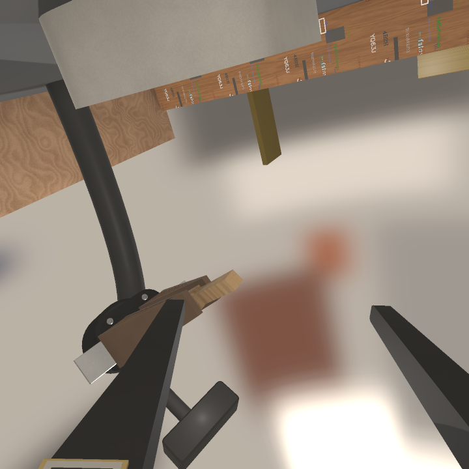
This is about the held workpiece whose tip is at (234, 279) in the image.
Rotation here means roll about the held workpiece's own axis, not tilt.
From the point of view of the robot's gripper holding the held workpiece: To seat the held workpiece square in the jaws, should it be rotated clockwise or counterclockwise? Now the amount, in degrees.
counterclockwise, 11°

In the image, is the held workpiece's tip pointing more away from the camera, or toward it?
toward

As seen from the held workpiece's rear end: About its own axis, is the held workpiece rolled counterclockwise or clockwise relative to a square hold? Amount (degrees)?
clockwise, 11°
